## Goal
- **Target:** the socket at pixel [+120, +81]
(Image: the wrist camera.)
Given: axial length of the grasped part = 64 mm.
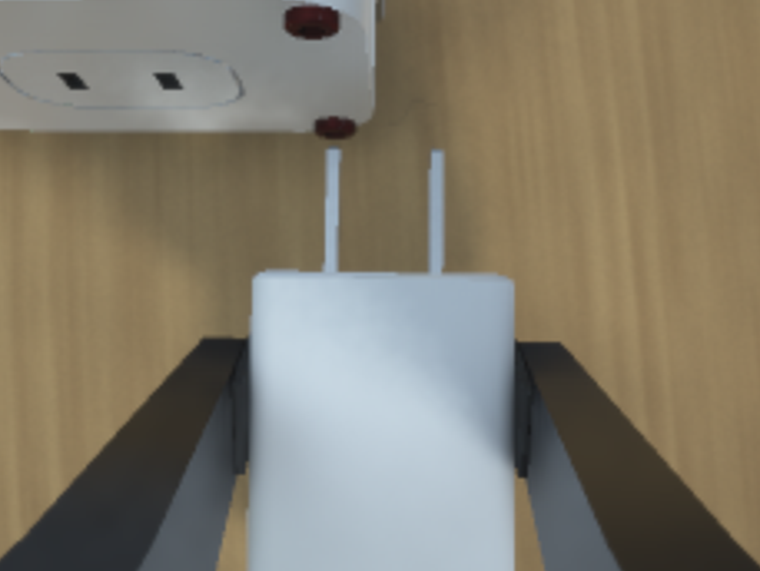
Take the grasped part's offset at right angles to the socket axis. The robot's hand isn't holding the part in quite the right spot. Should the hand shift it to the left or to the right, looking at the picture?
It should shift it to the left.
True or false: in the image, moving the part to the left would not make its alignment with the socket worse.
True
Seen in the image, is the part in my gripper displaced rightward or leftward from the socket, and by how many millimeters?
Rightward, 34.1 mm
